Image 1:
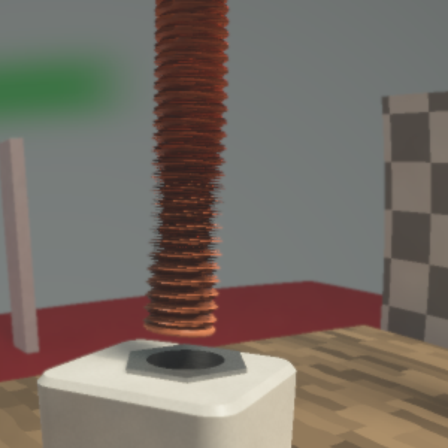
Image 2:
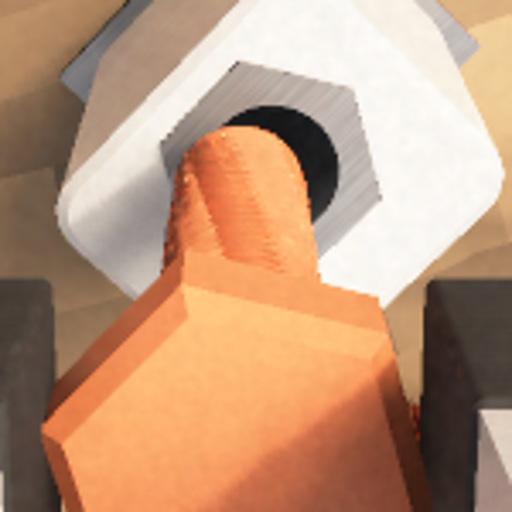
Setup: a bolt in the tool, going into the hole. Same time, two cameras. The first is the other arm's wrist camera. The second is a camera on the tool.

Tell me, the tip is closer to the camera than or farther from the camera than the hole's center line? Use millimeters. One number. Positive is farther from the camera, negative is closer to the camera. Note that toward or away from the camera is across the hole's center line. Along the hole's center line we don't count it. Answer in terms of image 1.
4

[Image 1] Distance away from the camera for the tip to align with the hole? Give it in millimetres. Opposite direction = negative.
-4

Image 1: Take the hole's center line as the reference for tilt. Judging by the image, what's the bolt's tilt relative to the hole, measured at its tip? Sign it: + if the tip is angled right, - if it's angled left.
-5°

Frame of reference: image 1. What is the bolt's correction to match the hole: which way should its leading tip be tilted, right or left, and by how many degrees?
Right, 5 degrees

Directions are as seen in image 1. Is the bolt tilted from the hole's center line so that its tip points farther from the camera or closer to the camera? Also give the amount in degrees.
1° closer
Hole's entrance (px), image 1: (185, 359)
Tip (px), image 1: (179, 330)
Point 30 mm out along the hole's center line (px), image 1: (183, 245)
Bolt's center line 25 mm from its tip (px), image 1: (185, 237)
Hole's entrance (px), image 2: (270, 172)
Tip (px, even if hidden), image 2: (239, 189)
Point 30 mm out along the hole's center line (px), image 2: (274, 236)
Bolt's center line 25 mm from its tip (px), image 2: (240, 228)
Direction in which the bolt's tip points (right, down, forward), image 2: [0.00, -0.35, 0.94]
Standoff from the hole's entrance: 7 mm
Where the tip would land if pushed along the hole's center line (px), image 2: (239, 175)
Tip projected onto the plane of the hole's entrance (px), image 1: (179, 354)
